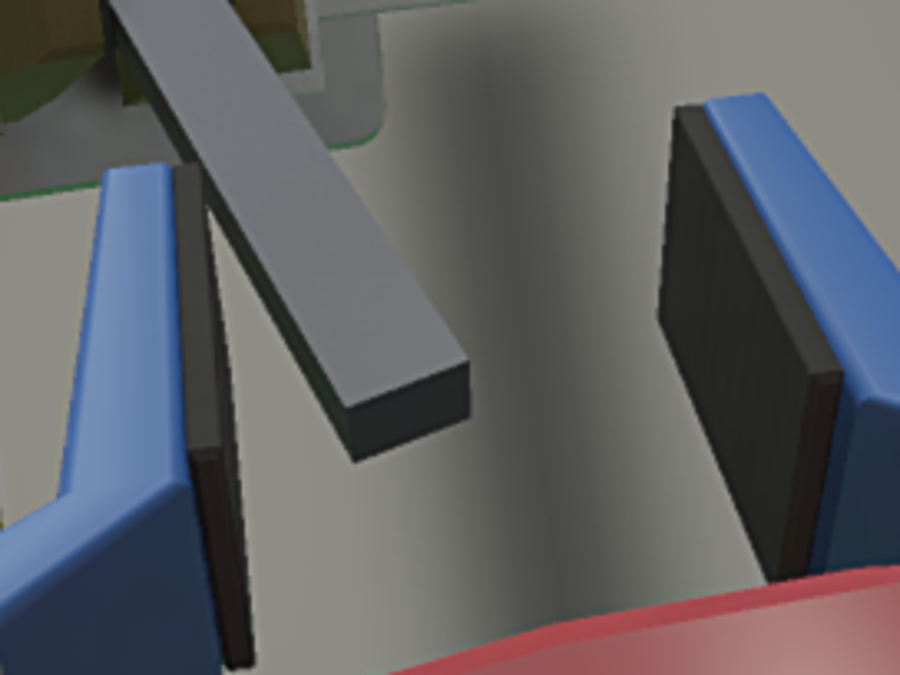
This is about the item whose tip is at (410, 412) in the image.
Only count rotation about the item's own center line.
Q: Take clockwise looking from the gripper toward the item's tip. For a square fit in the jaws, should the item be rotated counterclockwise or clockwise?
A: counterclockwise
